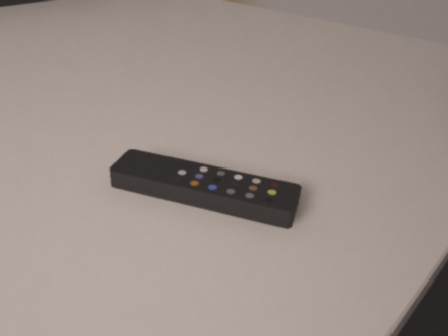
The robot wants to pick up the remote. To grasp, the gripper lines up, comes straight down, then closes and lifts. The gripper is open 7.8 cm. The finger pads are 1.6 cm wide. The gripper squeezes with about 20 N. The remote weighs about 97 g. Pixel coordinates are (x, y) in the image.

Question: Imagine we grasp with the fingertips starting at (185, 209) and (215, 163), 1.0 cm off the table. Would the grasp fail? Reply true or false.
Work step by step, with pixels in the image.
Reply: Way in: clear.
The fingers overlap it by 0.8 cm from their tips.
Width at the pads: 4.2 cm
Once gripped, the pads press on it head-on.
Weight: about 97 g
Center of mass: (202, 185), 0.2 cm horizontally from the middle of where it's gripped
The pads can hold that.
Answer: false
